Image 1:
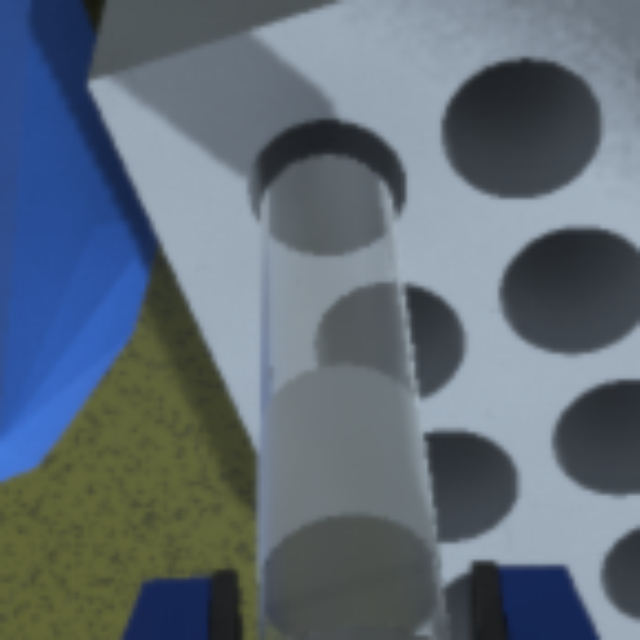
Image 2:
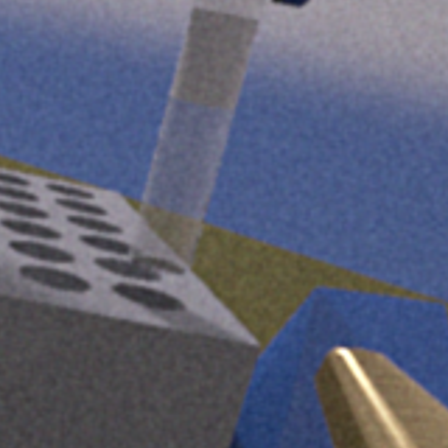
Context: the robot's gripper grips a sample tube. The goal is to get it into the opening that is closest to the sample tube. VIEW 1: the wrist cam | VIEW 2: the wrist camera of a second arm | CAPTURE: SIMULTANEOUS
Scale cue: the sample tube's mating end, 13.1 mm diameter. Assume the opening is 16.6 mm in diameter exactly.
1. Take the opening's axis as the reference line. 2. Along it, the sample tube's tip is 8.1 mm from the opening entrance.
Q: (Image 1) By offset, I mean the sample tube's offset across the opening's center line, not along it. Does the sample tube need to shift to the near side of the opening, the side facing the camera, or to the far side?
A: far

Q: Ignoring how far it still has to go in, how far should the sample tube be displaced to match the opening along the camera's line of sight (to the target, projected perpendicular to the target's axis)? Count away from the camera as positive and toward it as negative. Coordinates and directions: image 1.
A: +3 mm

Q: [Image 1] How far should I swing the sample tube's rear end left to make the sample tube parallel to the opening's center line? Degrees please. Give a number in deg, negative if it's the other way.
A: 1

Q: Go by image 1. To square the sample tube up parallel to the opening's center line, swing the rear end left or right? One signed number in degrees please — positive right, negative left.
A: -1
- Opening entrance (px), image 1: (327, 189)
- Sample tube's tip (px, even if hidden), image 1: (326, 208)
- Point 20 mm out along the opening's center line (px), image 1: (330, 299)
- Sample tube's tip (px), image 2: (158, 265)
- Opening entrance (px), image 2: (148, 296)
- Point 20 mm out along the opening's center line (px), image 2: (173, 210)
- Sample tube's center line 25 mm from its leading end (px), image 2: (188, 152)
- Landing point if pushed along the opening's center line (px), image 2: (148, 300)
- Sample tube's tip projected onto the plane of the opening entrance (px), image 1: (325, 167)

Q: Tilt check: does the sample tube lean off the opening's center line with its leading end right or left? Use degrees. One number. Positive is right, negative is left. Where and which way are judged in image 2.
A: 1

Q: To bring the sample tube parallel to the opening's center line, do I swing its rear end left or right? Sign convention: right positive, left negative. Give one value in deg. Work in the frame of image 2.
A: 1
